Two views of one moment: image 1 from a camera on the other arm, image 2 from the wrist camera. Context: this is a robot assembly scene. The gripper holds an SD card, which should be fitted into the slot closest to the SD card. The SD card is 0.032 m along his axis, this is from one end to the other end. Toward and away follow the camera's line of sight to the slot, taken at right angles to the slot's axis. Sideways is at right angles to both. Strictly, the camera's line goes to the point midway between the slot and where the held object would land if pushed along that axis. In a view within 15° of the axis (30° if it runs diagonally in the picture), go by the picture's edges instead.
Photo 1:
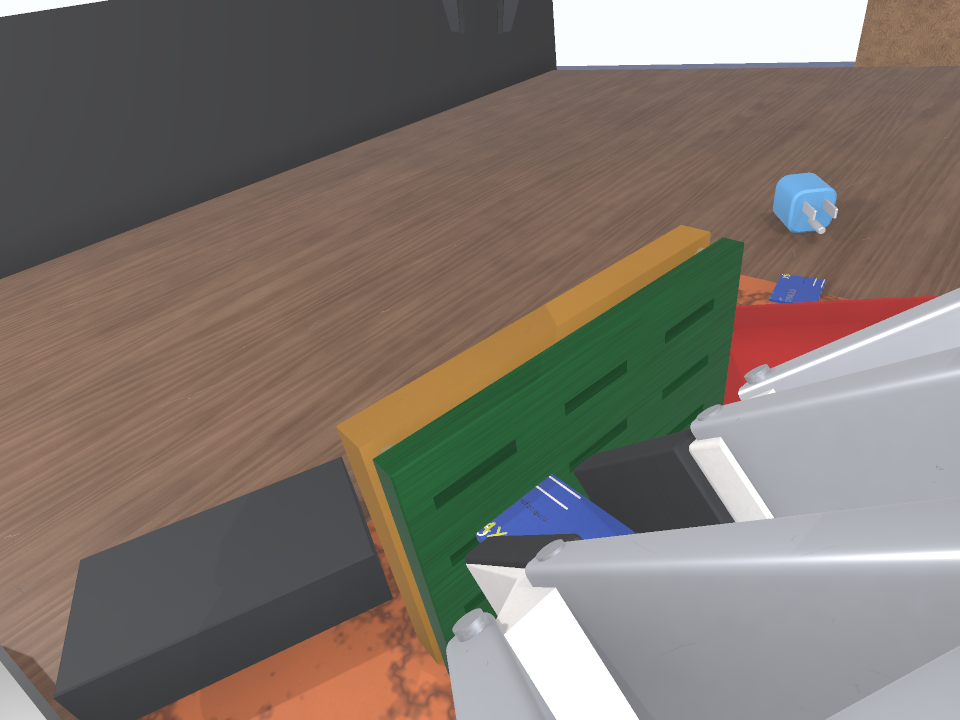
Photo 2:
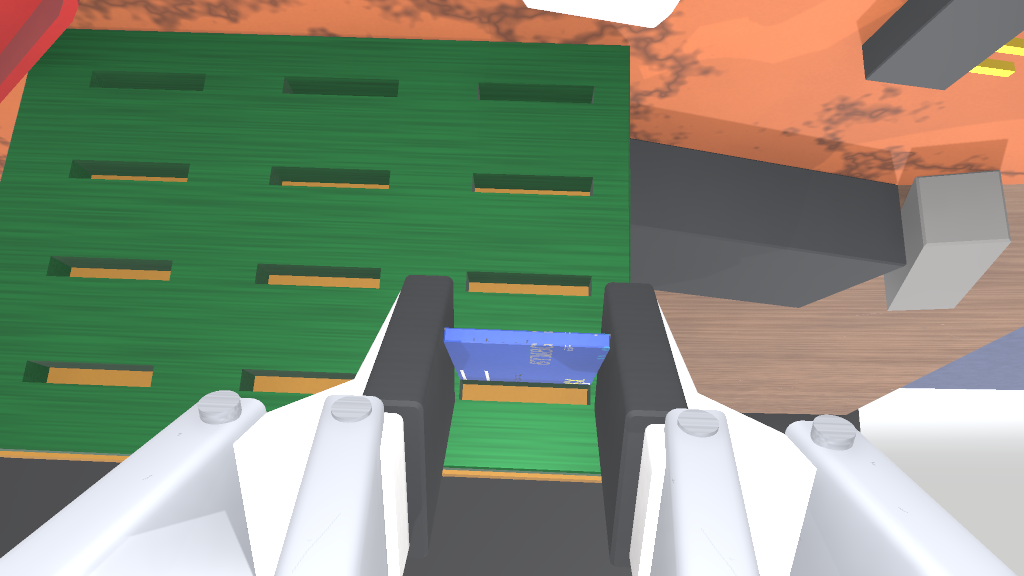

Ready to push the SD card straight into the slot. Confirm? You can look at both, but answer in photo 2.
Yes. It's lined up and straight, so push it straight in.
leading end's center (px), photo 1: (515, 505)
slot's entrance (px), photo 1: (477, 473)
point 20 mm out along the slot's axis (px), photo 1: (533, 518)
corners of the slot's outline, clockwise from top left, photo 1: (433, 497), (515, 439), (517, 451), (436, 510)
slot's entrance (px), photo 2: (524, 391)
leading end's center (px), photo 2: (525, 376)
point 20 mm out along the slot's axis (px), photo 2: (525, 373)
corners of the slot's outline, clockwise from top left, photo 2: (460, 377), (590, 382), (590, 405), (458, 399)
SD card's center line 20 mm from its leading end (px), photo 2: (526, 354)
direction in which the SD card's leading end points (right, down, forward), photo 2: [0.01, 0.29, 0.96]
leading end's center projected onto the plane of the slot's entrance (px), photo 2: (525, 388)
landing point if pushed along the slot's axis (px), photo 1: (477, 474)
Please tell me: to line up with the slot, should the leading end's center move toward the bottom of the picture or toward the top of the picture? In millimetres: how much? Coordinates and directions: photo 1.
up, 0.2 mm
